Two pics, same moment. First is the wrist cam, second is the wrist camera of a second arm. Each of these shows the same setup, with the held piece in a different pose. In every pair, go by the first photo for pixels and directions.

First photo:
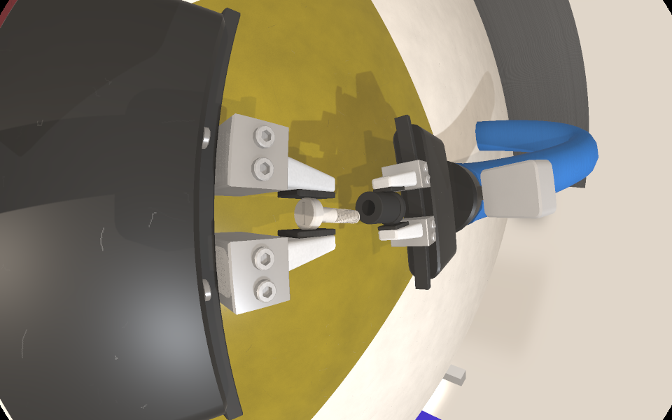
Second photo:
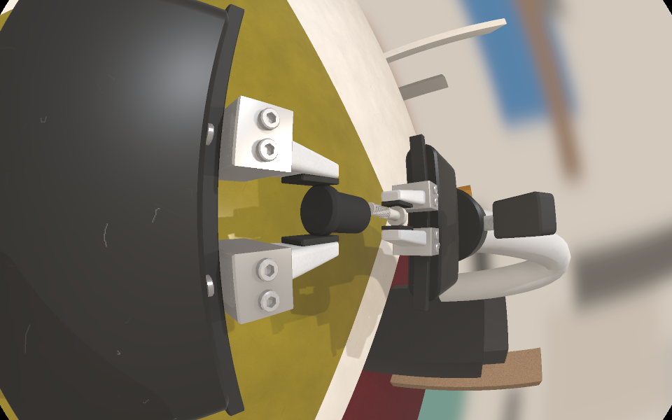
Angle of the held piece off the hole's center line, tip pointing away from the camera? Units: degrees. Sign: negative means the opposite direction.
0
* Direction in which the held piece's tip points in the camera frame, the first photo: [0.65, 0.06, 0.76]

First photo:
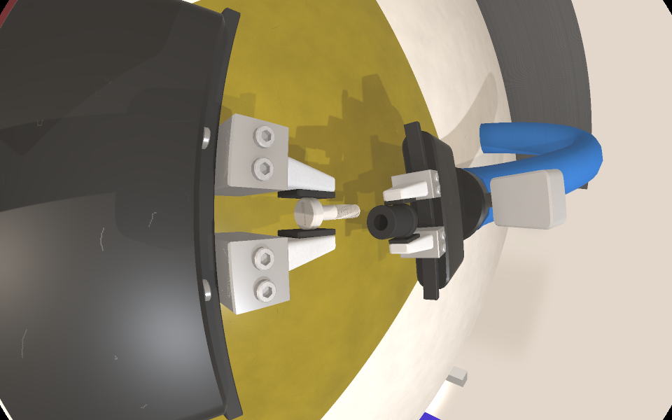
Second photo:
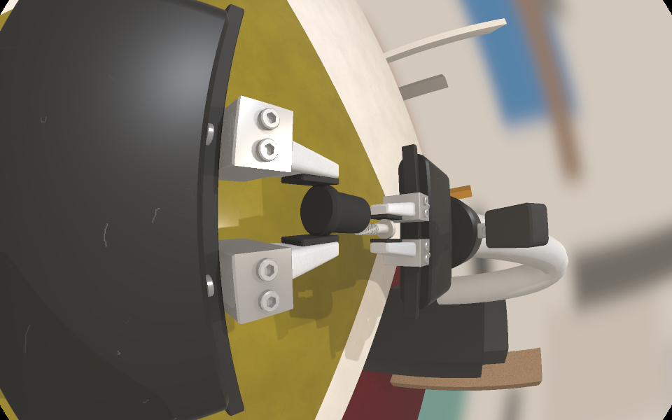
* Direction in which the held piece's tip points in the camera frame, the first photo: [0.65, -0.03, 0.76]

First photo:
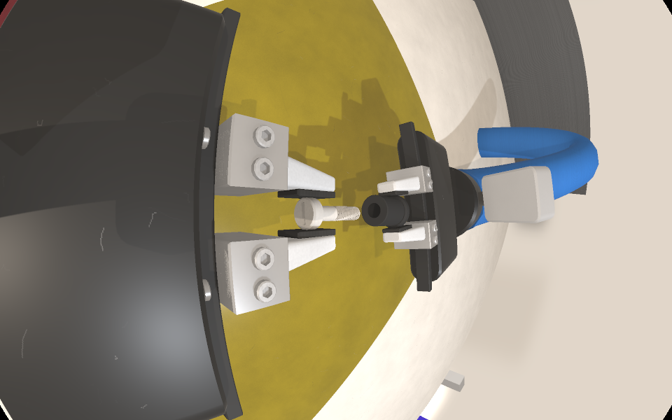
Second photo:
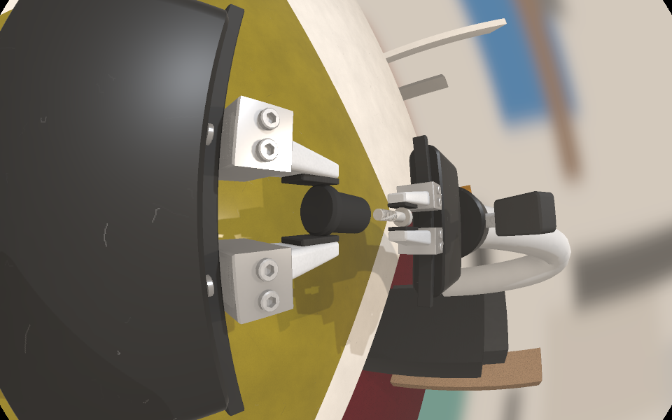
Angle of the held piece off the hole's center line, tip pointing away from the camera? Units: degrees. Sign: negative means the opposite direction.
0
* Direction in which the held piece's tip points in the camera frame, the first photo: [0.65, 0.01, 0.76]

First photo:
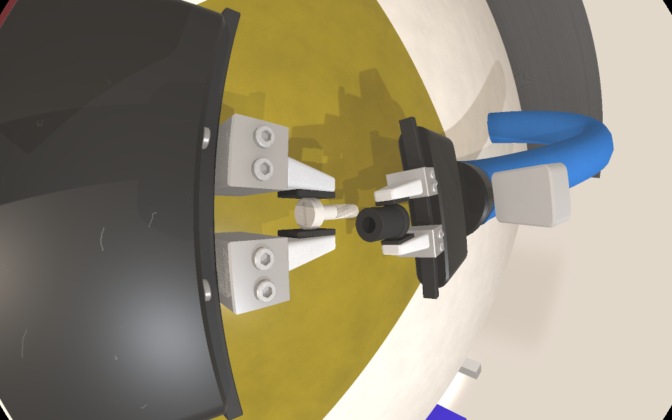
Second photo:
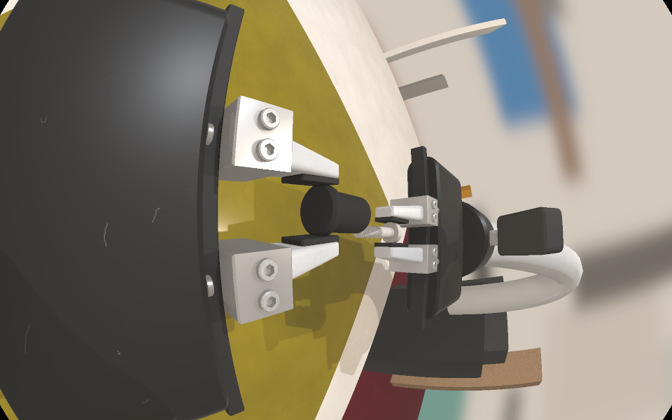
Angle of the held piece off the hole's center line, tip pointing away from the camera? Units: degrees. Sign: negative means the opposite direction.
6
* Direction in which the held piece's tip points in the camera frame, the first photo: [0.62, -0.03, 0.79]

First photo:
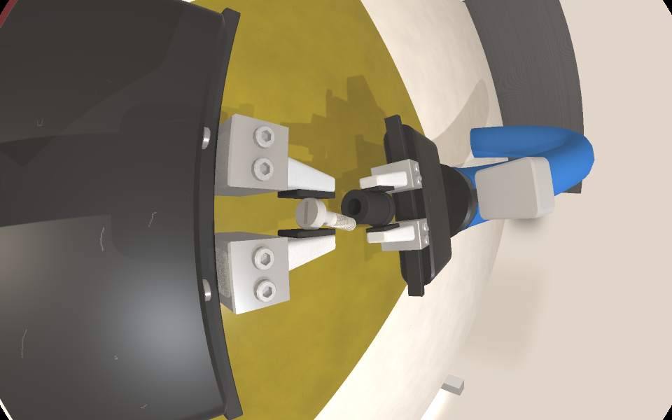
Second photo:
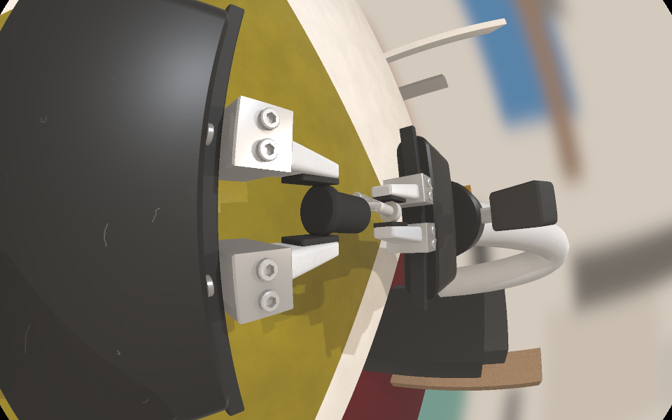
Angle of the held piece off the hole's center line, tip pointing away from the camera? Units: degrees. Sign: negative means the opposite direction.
5
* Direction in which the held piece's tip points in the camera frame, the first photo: [0.55, 0.18, 0.81]
